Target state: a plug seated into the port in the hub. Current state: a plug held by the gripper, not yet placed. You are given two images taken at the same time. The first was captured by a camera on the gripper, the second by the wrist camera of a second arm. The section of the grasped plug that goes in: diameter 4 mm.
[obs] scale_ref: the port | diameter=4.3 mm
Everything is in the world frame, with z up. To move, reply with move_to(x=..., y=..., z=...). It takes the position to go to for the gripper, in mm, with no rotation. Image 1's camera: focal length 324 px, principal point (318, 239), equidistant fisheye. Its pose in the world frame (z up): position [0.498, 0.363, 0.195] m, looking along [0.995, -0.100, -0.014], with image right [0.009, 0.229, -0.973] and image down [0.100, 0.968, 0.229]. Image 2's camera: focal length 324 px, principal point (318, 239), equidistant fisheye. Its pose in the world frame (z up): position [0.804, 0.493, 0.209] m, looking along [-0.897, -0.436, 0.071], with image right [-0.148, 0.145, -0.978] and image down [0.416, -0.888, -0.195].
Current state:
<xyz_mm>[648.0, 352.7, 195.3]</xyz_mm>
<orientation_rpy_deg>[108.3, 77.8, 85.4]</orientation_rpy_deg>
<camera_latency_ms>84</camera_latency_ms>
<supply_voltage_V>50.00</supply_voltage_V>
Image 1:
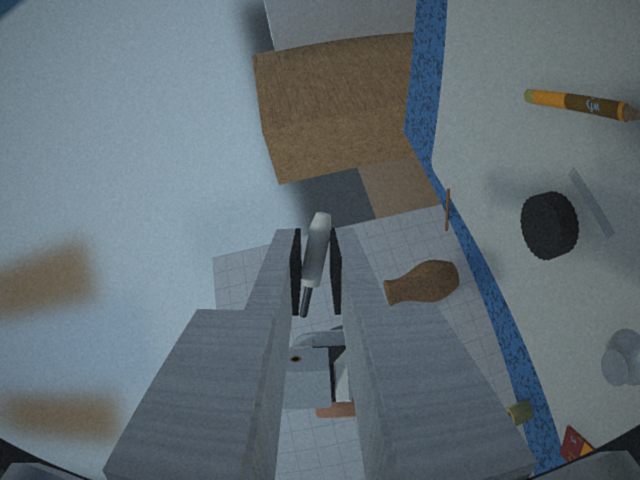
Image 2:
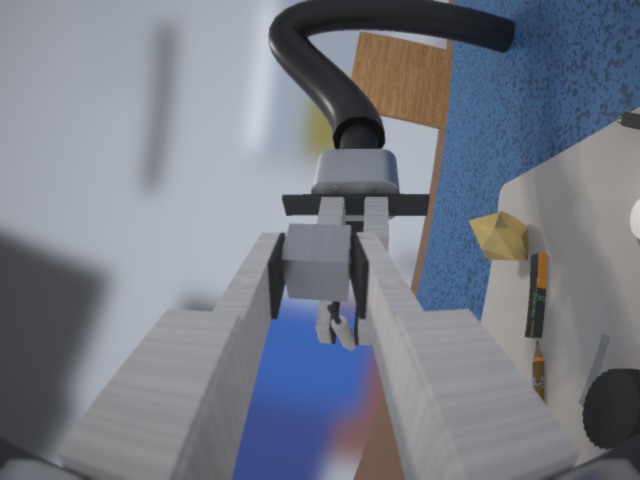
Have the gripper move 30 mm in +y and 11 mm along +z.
move_to(x=648.0, y=382.7, z=206.3)
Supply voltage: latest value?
50.00 V
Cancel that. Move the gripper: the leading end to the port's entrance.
move_to(x=664.5, y=377.1, z=206.3)
